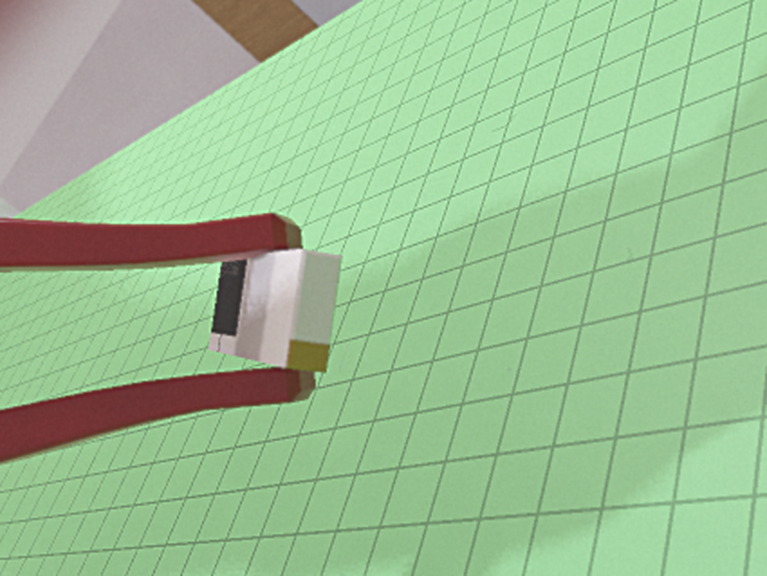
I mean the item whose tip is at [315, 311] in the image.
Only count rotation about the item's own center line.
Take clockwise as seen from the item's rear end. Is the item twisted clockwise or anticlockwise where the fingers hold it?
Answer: Anticlockwise
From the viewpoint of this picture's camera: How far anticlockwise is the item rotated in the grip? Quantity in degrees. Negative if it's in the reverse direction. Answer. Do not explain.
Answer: -12
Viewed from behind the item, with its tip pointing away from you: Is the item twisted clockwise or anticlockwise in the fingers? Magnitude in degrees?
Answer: 12° anticlockwise
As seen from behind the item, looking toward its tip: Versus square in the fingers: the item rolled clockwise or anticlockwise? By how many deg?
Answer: 12° anticlockwise
